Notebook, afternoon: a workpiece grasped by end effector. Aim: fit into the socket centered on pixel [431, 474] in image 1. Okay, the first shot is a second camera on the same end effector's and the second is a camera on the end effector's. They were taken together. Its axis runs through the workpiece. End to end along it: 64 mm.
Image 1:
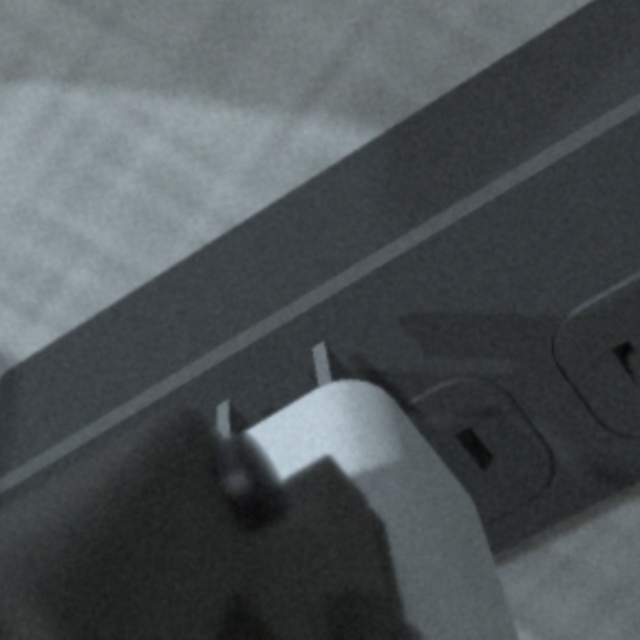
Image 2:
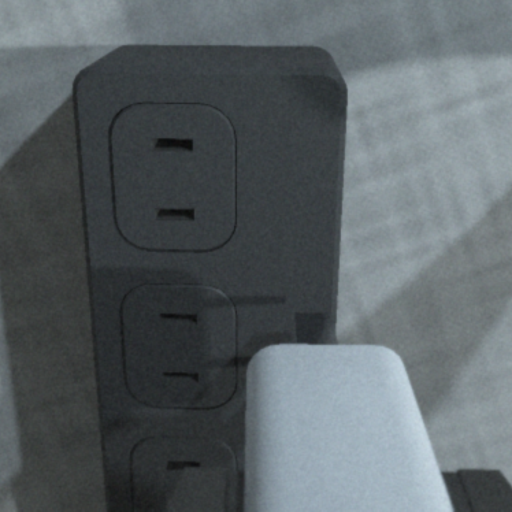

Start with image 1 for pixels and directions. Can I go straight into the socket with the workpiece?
No. Tilt the workpiece's rear end 2 deg to the far side, pivoting on its tip. Move the workpiece 14.7 mm right and 20.2 mm to the far side. Then guide it straight in.
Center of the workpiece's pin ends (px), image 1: [286, 392]
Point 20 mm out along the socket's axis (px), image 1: [466, 607]
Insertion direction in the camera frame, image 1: [0.01, -0.39, 0.92]
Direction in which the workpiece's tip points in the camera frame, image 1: [0.01, -0.35, 0.94]
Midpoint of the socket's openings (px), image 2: [179, 348]
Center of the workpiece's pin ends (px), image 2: [312, 346]
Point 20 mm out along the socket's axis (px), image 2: [162, 417]
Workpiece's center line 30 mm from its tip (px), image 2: [329, 474]
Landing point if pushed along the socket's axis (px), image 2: [310, 328]
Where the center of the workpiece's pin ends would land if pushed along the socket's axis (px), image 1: [282, 357]
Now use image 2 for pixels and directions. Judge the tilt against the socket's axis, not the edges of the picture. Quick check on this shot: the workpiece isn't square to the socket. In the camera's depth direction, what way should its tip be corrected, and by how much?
Away from the camera, 2°
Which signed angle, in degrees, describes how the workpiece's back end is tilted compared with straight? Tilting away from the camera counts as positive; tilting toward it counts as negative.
+2°
